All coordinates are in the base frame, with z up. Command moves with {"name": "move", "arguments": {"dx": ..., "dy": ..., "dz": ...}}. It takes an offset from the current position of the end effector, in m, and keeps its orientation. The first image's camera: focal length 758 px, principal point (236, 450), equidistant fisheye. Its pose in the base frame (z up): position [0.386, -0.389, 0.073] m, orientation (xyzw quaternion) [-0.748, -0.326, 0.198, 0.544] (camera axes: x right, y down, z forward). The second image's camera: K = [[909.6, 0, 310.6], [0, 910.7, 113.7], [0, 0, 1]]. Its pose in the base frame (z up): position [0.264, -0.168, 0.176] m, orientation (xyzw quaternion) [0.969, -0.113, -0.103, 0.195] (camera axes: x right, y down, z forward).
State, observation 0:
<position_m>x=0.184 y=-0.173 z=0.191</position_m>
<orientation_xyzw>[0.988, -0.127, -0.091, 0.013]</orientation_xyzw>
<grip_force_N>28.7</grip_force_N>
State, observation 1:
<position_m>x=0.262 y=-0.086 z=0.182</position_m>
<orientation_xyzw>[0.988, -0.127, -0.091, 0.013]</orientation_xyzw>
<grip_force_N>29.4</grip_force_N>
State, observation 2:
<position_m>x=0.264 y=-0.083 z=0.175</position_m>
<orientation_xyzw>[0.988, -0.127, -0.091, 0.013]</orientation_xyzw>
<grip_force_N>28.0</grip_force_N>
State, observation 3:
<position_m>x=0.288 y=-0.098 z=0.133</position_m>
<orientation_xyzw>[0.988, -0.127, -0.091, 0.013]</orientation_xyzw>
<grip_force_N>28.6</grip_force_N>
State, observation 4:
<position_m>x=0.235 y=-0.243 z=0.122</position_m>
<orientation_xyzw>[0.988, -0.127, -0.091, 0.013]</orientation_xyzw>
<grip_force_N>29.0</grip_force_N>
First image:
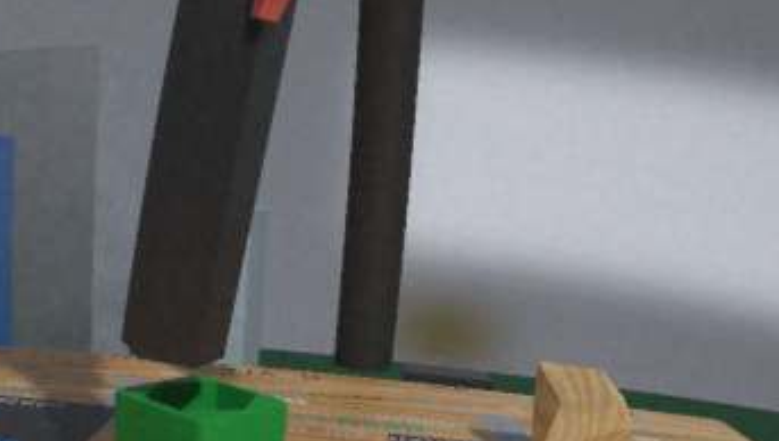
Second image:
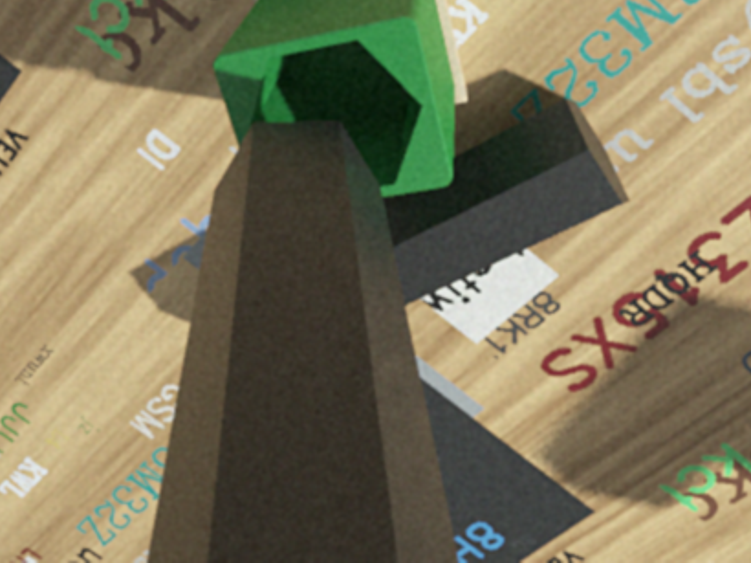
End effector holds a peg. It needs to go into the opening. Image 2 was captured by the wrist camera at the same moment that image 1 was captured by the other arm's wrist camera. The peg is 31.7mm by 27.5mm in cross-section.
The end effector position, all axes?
x=0.235 y=-0.243 z=0.122
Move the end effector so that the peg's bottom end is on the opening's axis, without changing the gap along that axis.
{"name": "move", "arguments": {"dx": 0.007, "dy": 0.006, "dz": 0.000}}
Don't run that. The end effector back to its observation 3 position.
{"name": "move", "arguments": {"dx": 0.053, "dy": 0.145, "dz": 0.011}}
